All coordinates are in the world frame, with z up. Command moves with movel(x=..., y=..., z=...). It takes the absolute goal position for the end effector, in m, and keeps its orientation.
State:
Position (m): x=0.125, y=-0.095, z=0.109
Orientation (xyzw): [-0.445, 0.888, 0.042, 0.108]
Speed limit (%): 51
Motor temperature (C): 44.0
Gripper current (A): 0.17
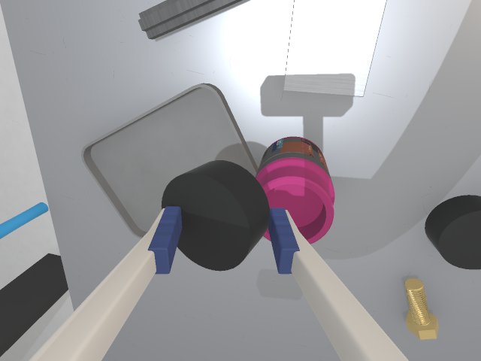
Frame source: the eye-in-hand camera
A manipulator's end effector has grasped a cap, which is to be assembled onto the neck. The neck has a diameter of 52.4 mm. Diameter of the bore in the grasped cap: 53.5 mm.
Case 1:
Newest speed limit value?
51%

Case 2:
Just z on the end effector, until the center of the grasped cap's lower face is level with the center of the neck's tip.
movel(x=0.125, y=-0.095, z=0.100)
